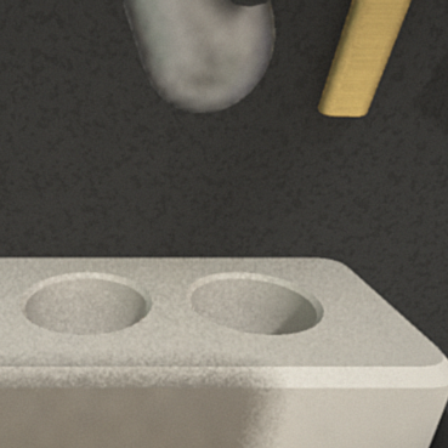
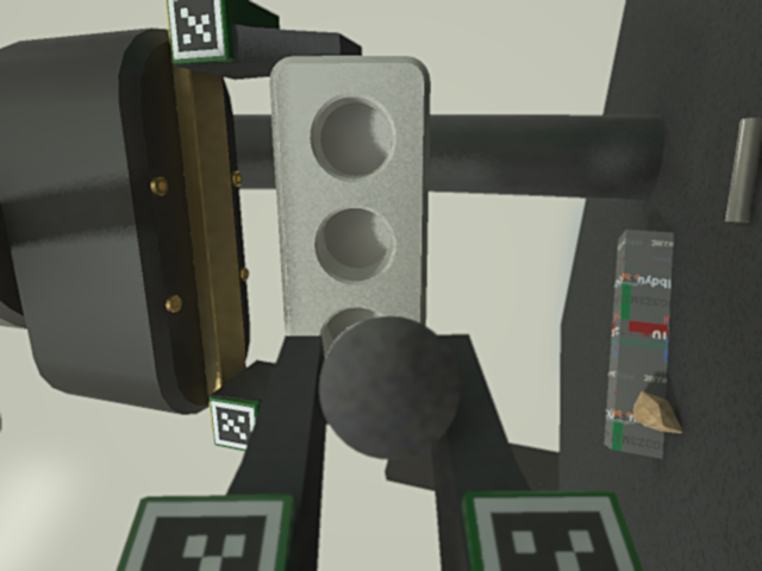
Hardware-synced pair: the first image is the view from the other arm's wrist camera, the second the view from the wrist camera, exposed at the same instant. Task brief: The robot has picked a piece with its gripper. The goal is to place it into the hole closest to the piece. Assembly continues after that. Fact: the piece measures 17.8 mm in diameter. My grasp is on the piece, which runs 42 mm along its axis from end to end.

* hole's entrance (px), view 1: (252, 299)
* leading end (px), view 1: (223, 107)
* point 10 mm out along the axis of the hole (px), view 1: (261, 242)
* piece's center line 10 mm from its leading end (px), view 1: (203, 34)
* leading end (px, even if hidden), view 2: (368, 363)
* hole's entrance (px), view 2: (357, 342)
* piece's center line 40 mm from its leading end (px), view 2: (389, 385)
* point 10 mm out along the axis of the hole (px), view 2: (355, 357)
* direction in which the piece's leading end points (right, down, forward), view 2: [-0.09, 0.11, 0.99]
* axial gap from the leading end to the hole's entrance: 29 mm
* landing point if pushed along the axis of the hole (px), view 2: (370, 317)
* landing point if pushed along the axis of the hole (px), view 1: (204, 289)
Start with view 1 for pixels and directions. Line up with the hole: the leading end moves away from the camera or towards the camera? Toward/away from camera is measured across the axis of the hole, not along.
towards
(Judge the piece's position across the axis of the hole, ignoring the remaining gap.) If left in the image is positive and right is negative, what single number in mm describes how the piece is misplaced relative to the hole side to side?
+8 mm
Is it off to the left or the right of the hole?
left
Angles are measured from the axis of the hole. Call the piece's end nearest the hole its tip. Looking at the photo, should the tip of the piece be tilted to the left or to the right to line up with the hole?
To the left.
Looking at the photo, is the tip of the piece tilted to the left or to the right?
To the right.
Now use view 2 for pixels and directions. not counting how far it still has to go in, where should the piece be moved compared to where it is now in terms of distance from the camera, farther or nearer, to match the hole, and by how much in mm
farther, 7 mm
